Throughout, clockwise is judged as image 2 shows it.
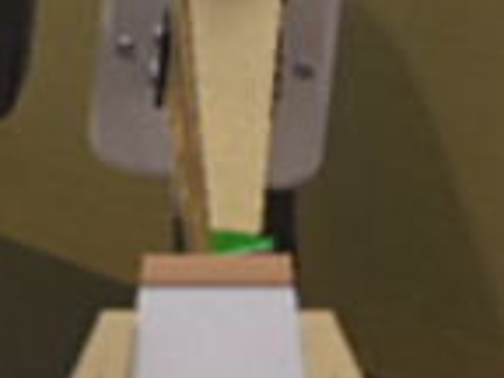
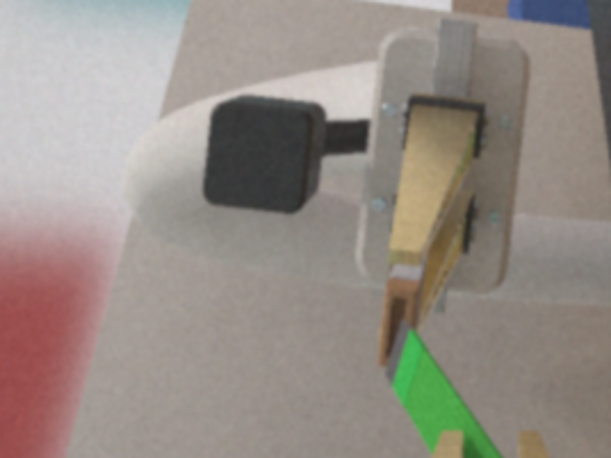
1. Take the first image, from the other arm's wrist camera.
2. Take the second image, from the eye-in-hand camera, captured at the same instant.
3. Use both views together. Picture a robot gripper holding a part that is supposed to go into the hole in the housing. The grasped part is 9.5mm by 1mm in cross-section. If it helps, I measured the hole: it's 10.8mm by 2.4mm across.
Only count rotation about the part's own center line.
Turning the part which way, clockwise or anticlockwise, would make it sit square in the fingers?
Anticlockwise
